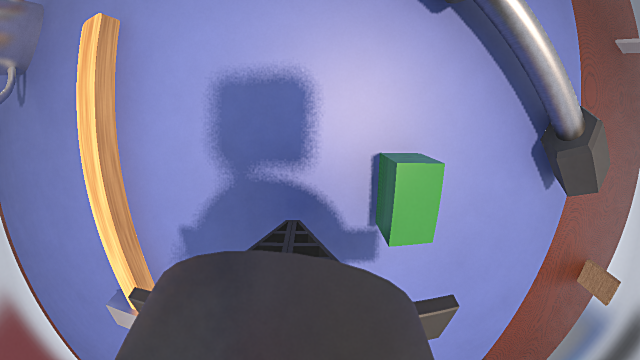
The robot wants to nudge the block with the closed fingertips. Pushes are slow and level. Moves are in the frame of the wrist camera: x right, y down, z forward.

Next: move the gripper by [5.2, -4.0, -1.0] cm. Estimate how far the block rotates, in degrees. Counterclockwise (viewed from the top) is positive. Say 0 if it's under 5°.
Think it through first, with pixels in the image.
The push goes from [293, 233] to [411, 144].
In the image, it goes mostly right.
The center of mass is at [406, 196].
The push's line passes above the center of mass.
Pushing right, above the center of mass, turns it clockwise.
Answer: -32

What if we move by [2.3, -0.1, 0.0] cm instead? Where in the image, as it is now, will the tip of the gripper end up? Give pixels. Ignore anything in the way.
[342, 232]

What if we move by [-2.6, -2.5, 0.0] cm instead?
[238, 179]
